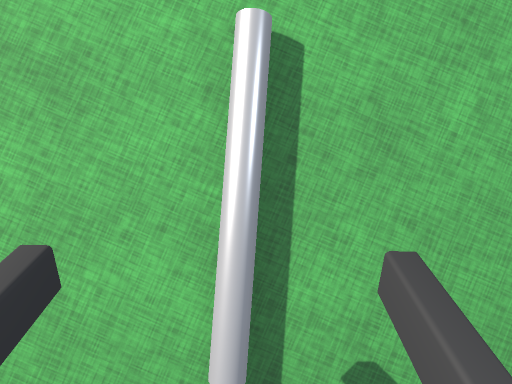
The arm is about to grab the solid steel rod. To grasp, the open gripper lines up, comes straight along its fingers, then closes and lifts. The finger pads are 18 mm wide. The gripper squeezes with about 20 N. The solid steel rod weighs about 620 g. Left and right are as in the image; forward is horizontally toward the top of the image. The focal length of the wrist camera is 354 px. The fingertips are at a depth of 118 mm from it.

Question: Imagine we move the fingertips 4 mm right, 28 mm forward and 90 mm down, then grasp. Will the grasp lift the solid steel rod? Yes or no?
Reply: Yes

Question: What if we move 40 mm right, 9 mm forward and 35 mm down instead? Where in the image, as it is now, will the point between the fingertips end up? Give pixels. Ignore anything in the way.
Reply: (320, 233)

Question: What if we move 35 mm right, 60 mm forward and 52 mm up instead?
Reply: (379, 8)

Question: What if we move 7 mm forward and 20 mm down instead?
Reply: (224, 241)

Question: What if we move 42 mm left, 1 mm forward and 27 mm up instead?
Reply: (46, 283)

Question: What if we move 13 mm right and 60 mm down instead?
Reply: (255, 246)

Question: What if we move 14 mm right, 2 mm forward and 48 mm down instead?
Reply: (259, 245)

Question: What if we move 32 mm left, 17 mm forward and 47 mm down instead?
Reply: (160, 214)
